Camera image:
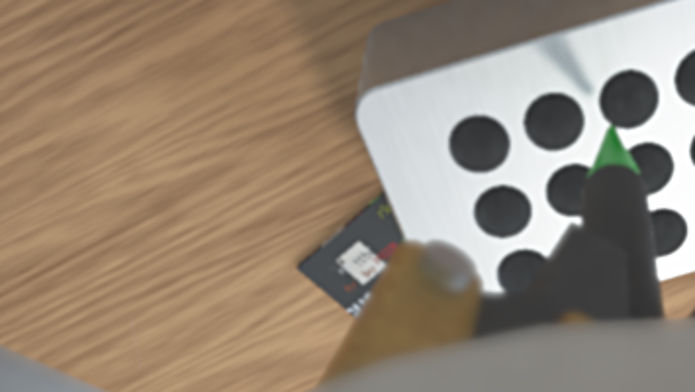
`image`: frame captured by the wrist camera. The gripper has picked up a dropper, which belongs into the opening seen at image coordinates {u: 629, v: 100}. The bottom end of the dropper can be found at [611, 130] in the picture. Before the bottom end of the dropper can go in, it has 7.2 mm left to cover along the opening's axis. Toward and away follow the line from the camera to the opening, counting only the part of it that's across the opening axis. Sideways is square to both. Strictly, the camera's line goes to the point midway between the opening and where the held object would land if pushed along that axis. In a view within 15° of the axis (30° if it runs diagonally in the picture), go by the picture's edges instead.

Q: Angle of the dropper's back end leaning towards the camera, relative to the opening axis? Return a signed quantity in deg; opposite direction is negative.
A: 6.7
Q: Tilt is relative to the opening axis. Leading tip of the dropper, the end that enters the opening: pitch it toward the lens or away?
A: Toward the lens
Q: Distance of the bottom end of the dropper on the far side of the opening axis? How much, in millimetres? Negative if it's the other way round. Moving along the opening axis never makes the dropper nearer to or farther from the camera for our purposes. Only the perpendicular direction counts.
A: 1.1
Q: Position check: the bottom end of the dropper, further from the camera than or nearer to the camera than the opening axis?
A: Further
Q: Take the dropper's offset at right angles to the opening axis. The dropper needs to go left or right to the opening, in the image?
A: Right
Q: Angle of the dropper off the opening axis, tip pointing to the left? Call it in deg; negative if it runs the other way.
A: -5.8
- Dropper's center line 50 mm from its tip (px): [616, 237]
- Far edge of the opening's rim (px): [641, 126]
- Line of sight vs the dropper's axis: 17.7°
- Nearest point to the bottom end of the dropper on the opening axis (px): [635, 113]
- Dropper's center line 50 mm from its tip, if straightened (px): [663, 255]
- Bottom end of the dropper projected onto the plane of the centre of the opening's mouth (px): [605, 117]
